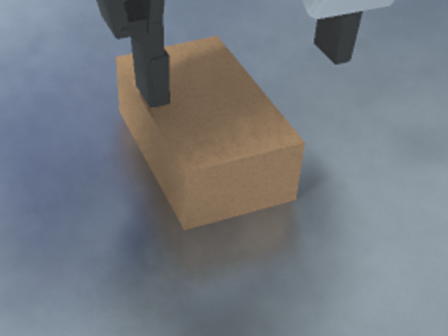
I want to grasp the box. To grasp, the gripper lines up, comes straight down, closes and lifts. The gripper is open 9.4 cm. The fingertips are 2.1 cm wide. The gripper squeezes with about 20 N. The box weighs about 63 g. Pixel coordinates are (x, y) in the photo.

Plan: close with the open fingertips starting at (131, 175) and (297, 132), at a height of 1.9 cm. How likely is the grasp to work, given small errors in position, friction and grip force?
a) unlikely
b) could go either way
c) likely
c
